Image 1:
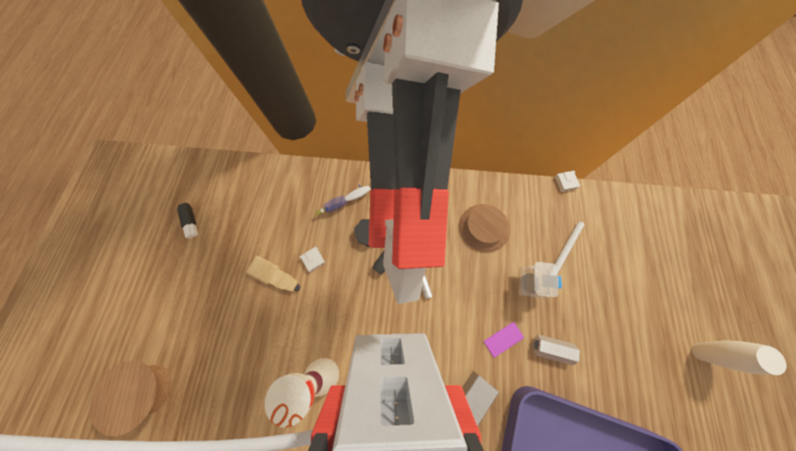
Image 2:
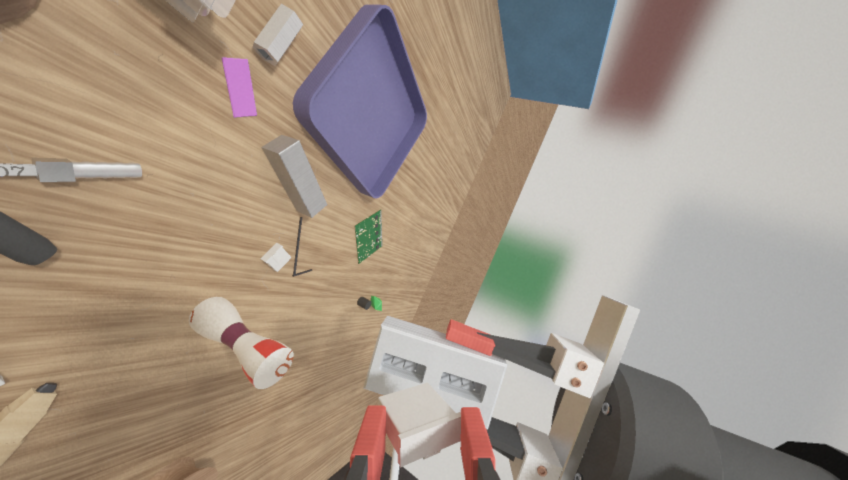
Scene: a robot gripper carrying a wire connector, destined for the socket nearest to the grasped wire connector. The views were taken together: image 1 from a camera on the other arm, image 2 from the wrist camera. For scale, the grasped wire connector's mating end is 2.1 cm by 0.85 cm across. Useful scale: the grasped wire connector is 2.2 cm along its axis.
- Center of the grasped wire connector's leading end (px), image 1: (400, 281)
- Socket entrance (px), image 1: (391, 350)
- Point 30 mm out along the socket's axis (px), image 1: (391, 277)
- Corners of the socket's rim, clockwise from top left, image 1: (380, 338), (400, 337), (405, 364), (380, 365)
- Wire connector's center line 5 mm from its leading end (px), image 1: (401, 272)
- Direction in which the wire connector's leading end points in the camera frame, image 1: [-0.09, 0.81, 0.58]
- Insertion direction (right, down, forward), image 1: [0.00, 1.00, 0.04]
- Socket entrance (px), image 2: (402, 368)
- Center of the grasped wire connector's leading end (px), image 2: (403, 399)
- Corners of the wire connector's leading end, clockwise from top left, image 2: (377, 396), (428, 381), (427, 401), (377, 418)
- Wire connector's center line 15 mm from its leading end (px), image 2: (422, 425)
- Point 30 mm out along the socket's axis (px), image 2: (391, 404)
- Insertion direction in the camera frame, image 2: [0.08, -0.02, 1.00]
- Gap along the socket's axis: 29.3 mm
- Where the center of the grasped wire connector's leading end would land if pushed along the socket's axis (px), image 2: (412, 364)
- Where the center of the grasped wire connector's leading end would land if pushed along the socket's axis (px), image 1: (399, 354)
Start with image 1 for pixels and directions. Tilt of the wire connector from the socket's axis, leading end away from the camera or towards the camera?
Away
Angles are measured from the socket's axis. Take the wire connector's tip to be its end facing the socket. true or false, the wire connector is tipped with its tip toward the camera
false
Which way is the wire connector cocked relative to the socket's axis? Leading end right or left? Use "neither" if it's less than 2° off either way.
Left
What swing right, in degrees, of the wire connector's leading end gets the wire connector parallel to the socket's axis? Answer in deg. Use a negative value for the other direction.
5
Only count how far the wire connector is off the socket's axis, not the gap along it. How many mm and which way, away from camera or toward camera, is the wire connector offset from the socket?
3.7 mm toward the camera.
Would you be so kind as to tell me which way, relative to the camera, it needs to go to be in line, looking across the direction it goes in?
Away from the camera
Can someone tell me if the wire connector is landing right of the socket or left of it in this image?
It's landing right of it.
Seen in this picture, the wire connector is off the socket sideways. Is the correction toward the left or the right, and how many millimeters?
Toward the left, 3.2 mm
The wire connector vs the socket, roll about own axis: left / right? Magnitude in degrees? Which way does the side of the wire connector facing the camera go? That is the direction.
15° right
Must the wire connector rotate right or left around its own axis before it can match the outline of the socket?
Left
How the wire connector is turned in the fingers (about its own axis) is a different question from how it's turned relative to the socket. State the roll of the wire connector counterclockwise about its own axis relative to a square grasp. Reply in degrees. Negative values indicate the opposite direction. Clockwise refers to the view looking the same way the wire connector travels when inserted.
-1
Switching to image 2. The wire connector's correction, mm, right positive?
-3.9 mm
